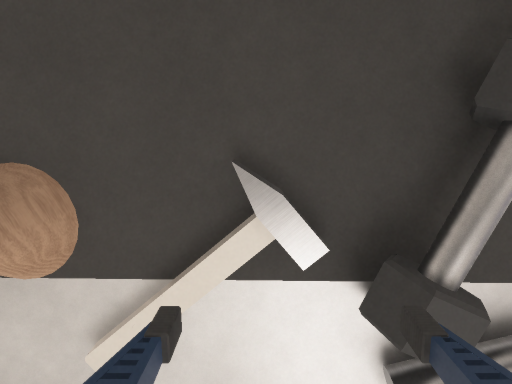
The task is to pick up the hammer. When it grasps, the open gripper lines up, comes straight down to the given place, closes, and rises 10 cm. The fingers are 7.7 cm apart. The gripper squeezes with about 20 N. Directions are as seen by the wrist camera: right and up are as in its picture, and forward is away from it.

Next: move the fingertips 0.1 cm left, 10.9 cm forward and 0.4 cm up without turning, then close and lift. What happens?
A finger hits the hammer on the way in.
